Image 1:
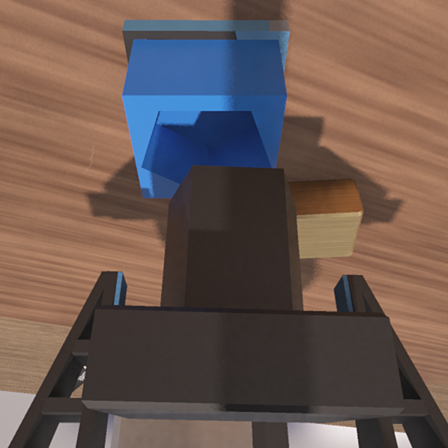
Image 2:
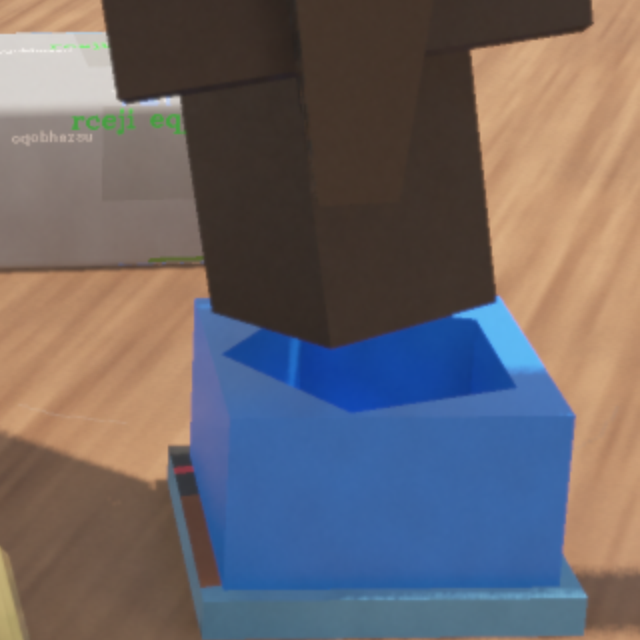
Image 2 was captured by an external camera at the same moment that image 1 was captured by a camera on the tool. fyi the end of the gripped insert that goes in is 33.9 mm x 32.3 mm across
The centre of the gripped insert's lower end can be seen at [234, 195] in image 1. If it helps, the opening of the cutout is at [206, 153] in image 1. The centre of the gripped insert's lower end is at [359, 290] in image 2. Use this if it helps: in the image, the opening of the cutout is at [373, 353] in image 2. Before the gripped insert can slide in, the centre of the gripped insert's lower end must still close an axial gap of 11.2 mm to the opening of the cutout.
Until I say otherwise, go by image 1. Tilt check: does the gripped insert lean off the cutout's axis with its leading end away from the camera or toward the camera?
Toward
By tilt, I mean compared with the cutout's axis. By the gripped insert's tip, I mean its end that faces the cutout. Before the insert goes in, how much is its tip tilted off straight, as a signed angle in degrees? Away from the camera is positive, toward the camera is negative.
-10°
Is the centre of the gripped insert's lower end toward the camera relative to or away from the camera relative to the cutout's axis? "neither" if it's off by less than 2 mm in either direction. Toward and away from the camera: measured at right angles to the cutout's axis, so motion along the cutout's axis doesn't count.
Away
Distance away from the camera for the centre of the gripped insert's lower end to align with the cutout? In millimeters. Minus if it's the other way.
-3.6
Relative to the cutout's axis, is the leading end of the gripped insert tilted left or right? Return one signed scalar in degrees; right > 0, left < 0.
1
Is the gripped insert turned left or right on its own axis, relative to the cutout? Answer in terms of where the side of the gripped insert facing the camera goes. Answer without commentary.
Right
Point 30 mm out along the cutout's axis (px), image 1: [203, 253]
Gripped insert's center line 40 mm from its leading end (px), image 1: [233, 364]
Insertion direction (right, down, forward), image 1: [0.00, -0.75, 0.66]
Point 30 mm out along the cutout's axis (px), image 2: [387, 121]
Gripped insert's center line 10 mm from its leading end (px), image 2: [349, 211]
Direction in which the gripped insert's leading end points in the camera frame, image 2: [0.17, 0.93, 0.31]
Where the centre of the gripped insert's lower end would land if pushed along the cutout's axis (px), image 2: [354, 376]
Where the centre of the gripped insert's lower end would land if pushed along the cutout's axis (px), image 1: [233, 162]
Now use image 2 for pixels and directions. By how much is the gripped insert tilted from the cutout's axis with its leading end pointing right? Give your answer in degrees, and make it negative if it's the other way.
10
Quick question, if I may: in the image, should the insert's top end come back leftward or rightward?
It should come back 10° rightward.
